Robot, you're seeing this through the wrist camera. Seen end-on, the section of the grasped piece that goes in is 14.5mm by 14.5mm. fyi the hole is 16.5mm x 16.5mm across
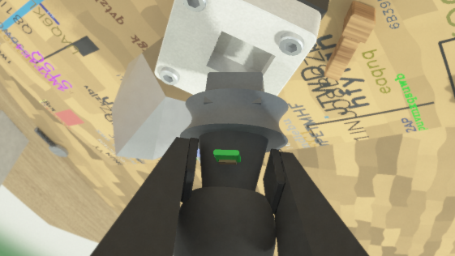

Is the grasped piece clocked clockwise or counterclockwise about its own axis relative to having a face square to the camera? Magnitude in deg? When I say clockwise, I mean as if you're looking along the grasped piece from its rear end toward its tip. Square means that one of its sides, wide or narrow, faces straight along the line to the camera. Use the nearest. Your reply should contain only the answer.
counterclockwise, 9.2°
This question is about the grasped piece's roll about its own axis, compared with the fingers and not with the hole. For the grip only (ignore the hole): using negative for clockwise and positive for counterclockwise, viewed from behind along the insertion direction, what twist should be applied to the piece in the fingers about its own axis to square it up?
-15.9°
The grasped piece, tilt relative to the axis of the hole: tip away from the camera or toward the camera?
toward
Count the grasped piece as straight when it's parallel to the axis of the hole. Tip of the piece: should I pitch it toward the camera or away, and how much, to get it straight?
Away, 4.6°
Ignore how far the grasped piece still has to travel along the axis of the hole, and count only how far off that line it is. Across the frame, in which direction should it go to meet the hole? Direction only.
left
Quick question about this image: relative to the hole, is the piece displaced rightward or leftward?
It's displaced rightward.
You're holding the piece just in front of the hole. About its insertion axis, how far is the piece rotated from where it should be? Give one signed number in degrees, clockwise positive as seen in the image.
-24.4°
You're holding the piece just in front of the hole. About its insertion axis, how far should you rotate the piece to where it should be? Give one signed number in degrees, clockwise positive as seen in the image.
+24.4°
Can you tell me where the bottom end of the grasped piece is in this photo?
(238, 86)
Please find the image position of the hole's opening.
(239, 61)
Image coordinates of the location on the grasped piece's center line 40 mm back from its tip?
(224, 230)
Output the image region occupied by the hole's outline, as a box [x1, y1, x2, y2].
[206, 30, 275, 88]
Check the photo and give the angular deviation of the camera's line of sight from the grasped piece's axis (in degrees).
57.3°
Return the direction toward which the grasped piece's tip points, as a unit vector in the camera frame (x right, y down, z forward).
[0.10, -0.80, 0.59]
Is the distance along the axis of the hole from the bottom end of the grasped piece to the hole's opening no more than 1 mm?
no
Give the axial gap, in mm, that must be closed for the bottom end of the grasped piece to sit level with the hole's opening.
9 mm
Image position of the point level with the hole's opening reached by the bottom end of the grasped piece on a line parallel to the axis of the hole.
(246, 64)
